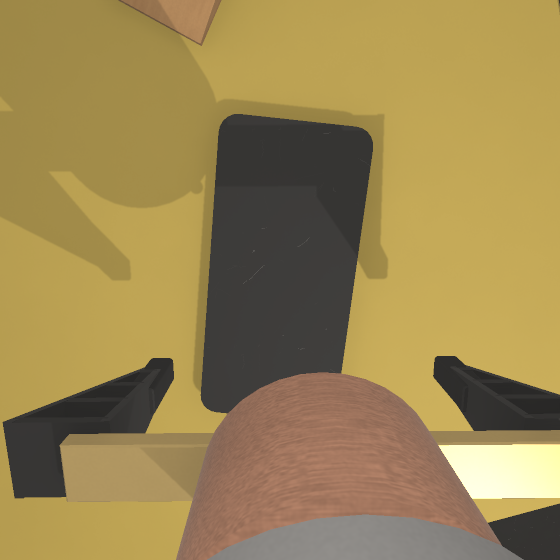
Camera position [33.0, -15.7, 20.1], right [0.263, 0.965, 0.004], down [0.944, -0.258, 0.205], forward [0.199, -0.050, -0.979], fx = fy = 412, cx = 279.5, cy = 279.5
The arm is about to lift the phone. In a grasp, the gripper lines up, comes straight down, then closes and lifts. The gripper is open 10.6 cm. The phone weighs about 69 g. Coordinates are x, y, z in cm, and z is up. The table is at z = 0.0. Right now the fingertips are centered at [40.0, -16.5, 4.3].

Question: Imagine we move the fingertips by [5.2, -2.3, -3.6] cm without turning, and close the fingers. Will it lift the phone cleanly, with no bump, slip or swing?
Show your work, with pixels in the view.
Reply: Open fingertips: [180, 441] and [384, 440]
Their height above the table: 0.8 cm
Way in: clear.
Between the pads: nothing. They close 0.8 cm to the side of it.
Answer: No.
